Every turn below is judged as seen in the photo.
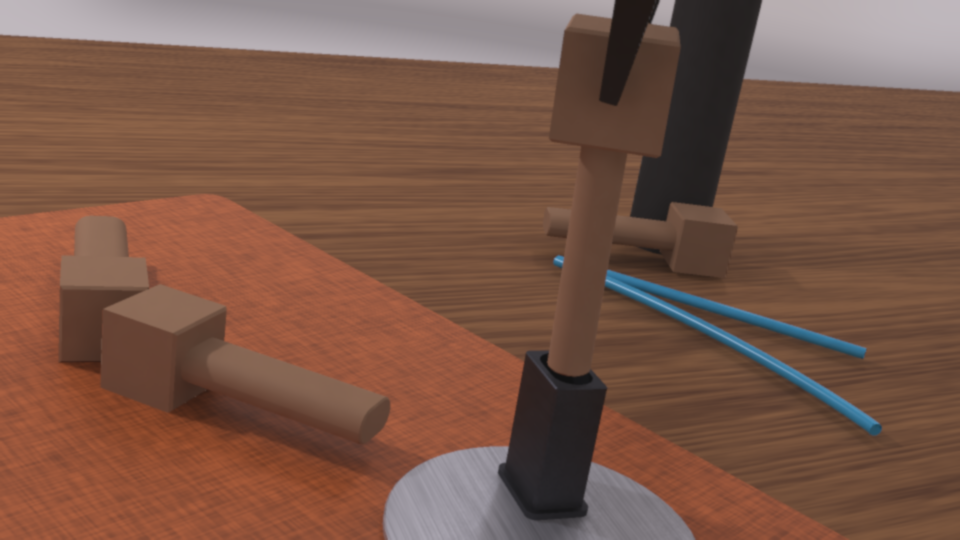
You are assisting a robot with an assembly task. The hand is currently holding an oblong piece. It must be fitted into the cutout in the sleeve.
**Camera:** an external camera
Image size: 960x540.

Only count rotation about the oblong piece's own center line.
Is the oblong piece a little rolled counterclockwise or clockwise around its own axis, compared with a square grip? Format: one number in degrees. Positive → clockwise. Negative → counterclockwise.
-5
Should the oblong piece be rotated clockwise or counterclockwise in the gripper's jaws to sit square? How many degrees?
clockwise, 5°
